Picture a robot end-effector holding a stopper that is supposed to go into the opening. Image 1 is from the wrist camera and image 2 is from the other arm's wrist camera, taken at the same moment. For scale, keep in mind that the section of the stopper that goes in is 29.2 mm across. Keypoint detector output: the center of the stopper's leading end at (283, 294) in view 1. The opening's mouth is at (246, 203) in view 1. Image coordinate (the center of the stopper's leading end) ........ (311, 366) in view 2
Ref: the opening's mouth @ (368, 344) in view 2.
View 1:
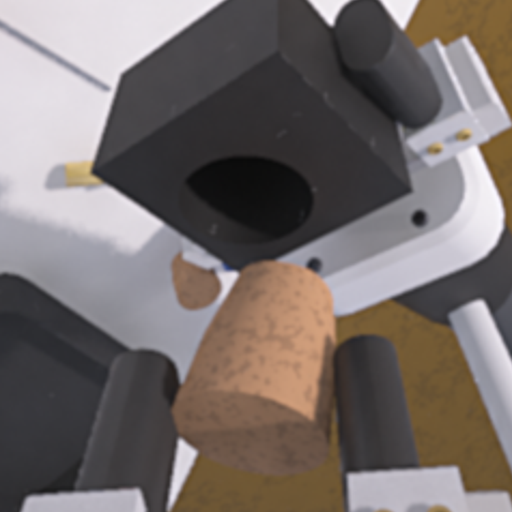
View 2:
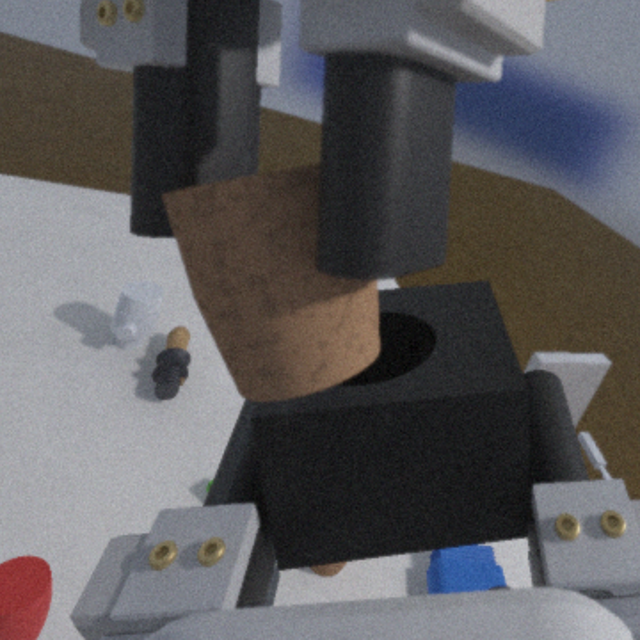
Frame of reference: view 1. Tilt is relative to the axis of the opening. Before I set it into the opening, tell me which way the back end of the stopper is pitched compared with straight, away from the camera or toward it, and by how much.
Toward the camera by 4°
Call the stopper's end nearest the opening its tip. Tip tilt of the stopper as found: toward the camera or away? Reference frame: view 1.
As found, the tip is tilted 4° away from the camera.
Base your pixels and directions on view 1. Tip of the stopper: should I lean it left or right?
Left.
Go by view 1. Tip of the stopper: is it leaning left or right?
Right.
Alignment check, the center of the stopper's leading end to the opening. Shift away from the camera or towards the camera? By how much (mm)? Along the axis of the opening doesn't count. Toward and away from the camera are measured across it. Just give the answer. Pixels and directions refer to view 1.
Towards, 21.3 mm
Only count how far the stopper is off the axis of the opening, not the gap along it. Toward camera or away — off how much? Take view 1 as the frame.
21.3 mm away from the camera.
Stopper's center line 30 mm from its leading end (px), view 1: (252, 420)
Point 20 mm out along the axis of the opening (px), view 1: (243, 280)
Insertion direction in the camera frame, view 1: [-0.06, -0.66, 0.75]
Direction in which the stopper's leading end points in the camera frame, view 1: [0.16, -0.59, 0.79]
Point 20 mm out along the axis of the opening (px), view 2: (359, 258)
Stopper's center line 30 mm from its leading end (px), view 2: (272, 193)
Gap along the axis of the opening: 9.6 mm
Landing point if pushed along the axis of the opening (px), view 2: (318, 414)
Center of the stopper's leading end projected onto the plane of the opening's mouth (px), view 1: (283, 260)
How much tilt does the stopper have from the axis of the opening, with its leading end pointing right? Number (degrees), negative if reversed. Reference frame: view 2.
+5
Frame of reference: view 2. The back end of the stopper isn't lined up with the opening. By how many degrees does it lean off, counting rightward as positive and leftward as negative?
-5°
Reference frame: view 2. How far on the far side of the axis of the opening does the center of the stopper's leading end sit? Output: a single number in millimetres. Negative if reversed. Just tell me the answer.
-20.1
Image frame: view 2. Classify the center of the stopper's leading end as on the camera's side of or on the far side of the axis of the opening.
Camera's side
